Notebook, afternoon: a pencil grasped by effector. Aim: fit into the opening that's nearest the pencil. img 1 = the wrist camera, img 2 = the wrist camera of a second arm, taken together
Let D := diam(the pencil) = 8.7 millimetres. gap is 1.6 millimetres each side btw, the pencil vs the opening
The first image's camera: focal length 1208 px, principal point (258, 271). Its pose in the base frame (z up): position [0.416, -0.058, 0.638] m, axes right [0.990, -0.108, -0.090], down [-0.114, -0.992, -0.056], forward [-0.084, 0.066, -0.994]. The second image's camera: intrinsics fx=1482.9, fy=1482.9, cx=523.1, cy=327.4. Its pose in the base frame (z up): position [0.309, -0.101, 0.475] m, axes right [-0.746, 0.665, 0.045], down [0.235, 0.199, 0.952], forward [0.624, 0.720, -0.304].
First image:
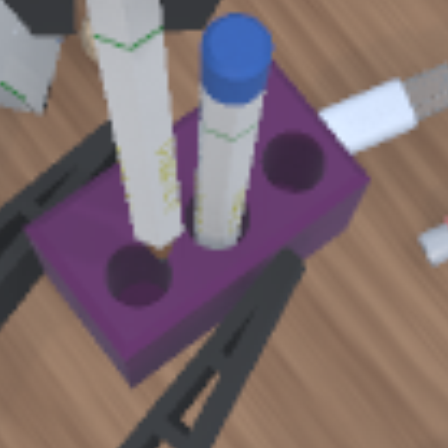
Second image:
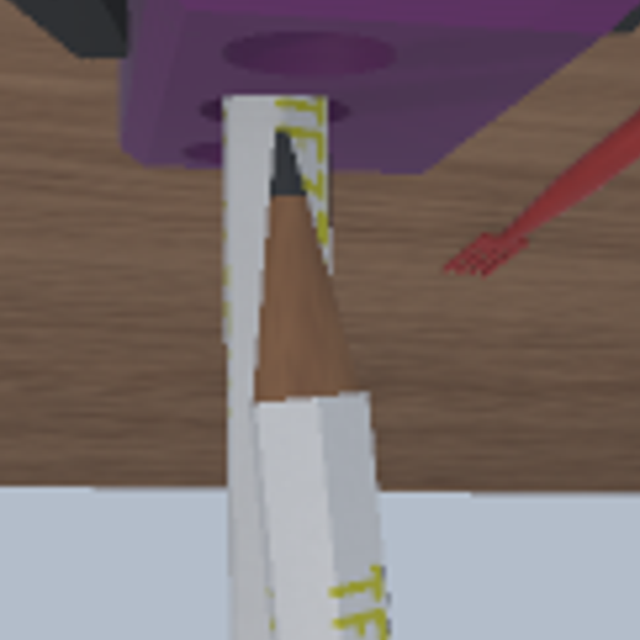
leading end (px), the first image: (163, 260)
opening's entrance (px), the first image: (138, 274)
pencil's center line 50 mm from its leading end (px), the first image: (145, 141)
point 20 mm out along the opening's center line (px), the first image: (134, 245)
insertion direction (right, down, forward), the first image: [-0.06, 0.24, 0.97]
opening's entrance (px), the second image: (310, 55)
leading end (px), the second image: (281, 131)
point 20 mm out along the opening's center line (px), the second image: (315, 355)
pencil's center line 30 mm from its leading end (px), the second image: (323, 566)
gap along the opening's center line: 4.2 mm
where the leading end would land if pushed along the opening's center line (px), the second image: (280, 70)
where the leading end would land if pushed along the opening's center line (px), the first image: (163, 265)

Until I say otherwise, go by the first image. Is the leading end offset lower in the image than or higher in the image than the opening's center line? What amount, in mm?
higher, 1.7 mm

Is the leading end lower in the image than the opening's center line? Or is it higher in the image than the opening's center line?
higher

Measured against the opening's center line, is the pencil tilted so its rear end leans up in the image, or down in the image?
up

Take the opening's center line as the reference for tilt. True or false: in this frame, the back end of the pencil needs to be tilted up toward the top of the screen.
False

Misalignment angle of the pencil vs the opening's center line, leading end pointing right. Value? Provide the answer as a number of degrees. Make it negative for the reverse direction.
2

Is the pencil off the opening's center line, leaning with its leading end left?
no
